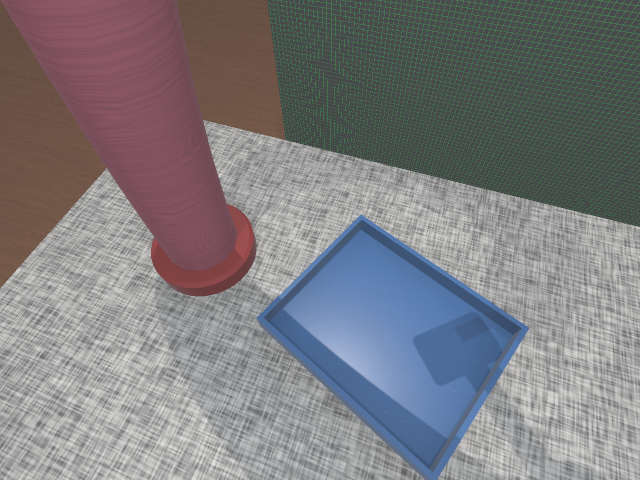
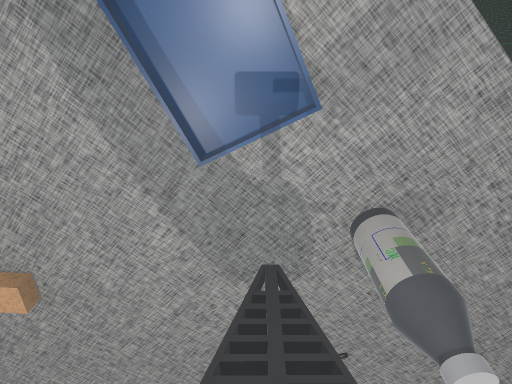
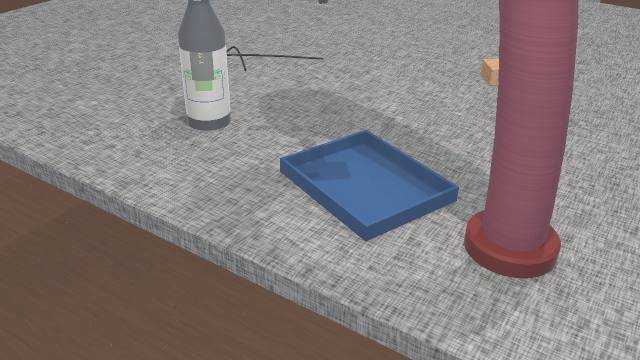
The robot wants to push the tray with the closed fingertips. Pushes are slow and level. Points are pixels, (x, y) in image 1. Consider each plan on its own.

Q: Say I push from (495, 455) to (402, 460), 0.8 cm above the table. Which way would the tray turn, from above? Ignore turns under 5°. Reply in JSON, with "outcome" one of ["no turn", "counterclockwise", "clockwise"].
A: {"outcome": "clockwise"}

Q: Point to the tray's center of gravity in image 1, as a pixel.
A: (388, 328)

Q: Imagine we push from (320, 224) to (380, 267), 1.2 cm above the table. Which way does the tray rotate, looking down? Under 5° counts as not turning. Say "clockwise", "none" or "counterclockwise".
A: clockwise

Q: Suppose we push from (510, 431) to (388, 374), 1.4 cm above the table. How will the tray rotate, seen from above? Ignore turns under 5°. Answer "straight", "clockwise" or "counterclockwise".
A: clockwise
